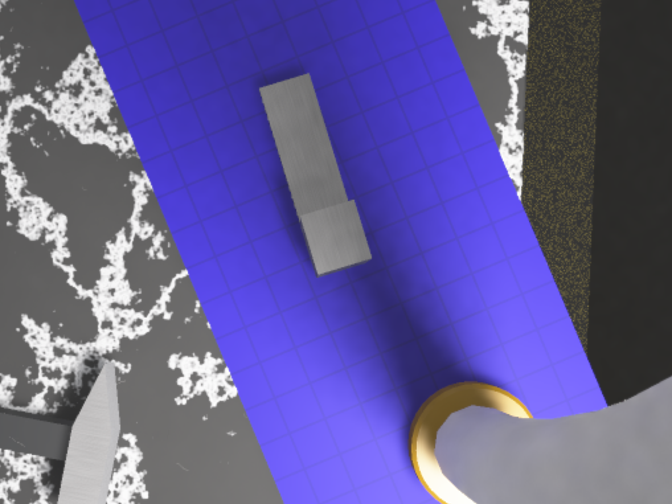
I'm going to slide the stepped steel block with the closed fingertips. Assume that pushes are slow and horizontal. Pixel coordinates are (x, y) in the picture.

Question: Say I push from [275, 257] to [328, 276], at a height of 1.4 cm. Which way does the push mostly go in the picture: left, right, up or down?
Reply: right

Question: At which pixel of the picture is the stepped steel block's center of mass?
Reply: [322, 204]

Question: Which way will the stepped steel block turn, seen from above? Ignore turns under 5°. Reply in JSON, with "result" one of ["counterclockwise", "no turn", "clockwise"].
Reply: {"result": "counterclockwise"}
